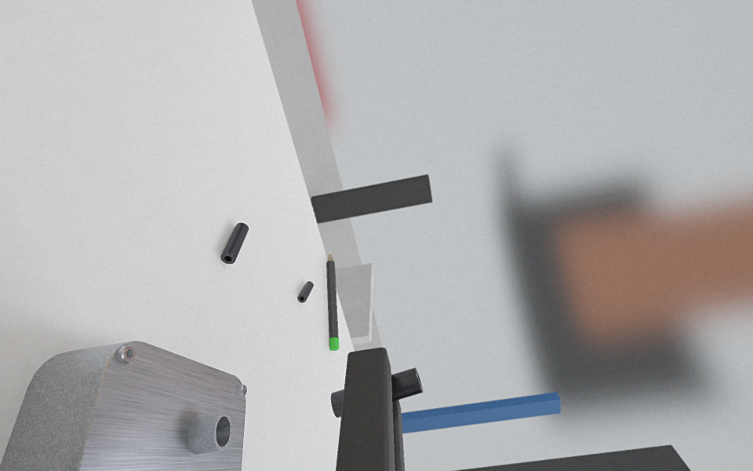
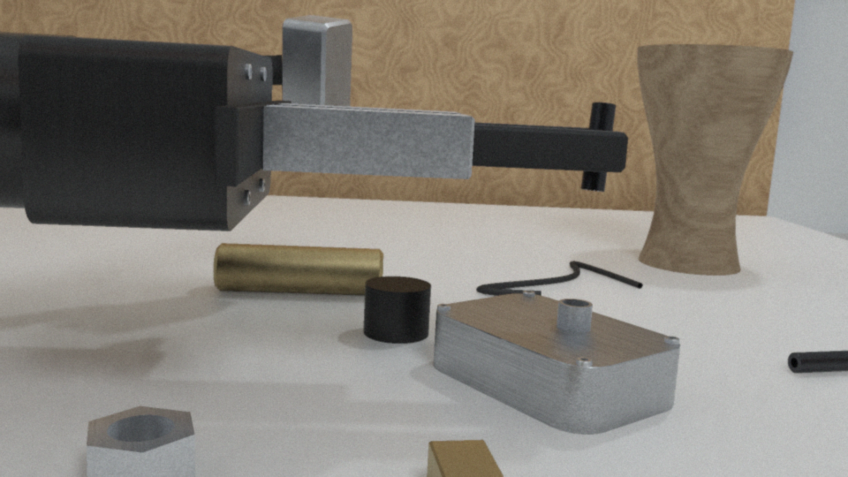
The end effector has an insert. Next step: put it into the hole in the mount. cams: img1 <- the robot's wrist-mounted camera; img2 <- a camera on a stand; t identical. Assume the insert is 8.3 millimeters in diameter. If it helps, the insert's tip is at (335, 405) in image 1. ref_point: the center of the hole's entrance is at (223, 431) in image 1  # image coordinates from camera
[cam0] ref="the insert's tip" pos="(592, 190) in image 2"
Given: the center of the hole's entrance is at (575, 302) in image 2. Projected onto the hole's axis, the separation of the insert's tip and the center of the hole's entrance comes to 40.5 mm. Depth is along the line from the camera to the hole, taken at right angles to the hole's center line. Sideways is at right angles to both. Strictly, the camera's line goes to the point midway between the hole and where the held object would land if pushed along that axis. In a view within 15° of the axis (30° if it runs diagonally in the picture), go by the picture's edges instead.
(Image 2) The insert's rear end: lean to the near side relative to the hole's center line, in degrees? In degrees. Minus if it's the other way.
-8
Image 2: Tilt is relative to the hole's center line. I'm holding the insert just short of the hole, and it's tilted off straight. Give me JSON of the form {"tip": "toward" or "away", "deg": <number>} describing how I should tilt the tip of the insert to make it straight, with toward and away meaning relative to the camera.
{"tip": "away", "deg": 8}
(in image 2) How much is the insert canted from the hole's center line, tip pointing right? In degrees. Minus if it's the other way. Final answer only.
-2
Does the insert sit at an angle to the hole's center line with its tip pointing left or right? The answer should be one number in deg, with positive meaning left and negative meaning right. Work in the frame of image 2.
2
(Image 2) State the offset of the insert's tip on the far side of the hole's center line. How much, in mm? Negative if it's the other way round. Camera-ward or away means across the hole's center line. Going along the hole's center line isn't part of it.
2.6
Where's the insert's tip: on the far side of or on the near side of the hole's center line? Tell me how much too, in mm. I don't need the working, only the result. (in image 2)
far side, 2.6 mm
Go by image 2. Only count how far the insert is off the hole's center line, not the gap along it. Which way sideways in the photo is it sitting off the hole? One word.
right
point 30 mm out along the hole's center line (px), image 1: (305, 420)
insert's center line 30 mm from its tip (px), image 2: (603, 105)
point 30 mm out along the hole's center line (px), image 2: (583, 220)
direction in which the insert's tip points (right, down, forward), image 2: [-0.12, 0.99, 0.06]
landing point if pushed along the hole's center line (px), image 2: (582, 301)
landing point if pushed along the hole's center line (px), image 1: (224, 420)
